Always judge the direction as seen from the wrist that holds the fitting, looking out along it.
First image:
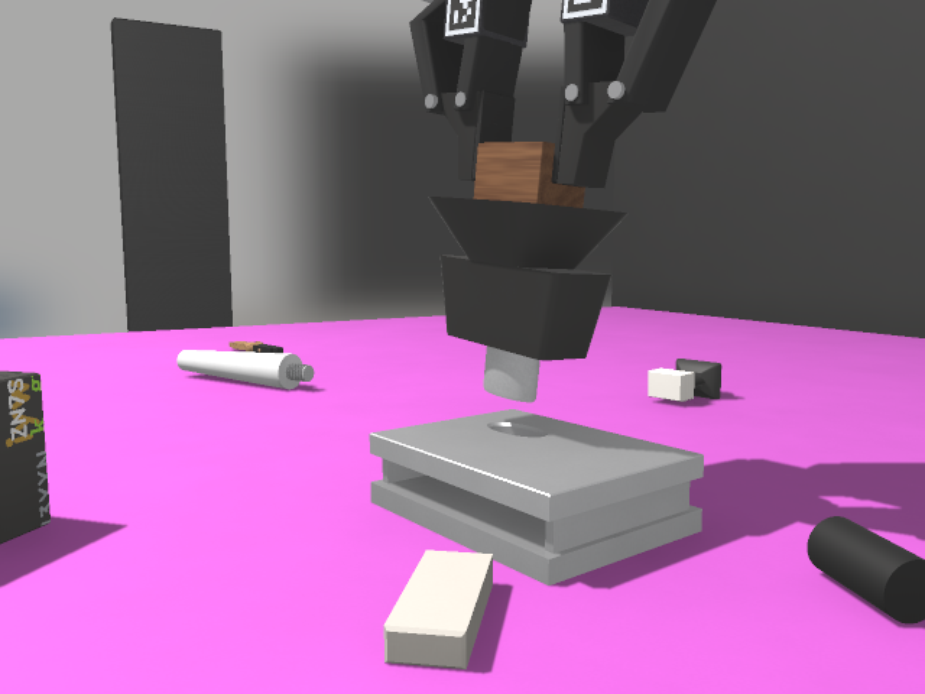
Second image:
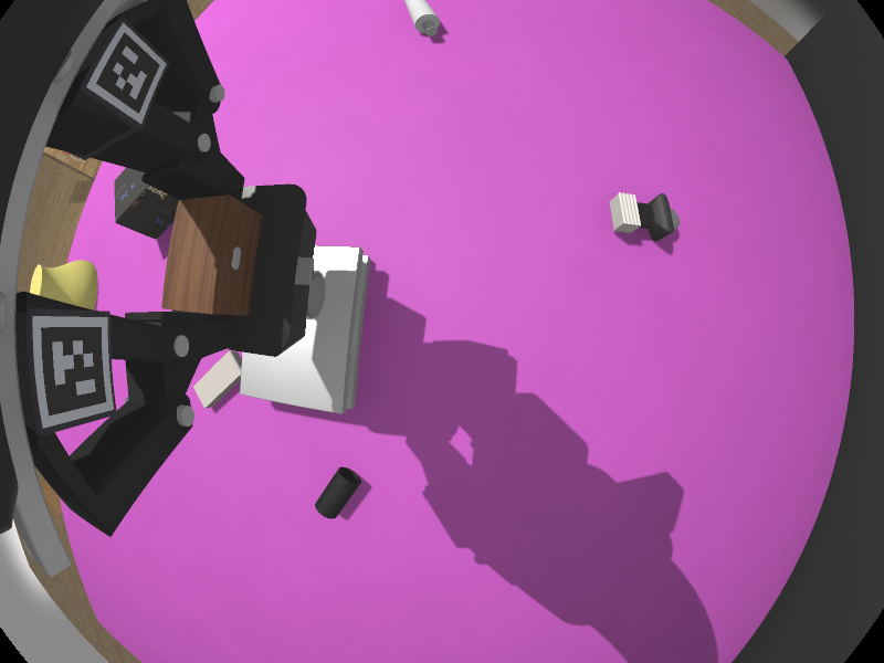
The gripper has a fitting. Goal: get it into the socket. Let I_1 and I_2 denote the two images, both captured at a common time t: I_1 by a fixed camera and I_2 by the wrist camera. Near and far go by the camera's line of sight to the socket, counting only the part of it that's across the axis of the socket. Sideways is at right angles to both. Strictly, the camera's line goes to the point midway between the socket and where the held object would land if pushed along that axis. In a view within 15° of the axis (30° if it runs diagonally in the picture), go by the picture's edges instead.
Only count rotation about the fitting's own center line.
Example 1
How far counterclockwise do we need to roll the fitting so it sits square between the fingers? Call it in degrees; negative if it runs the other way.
5
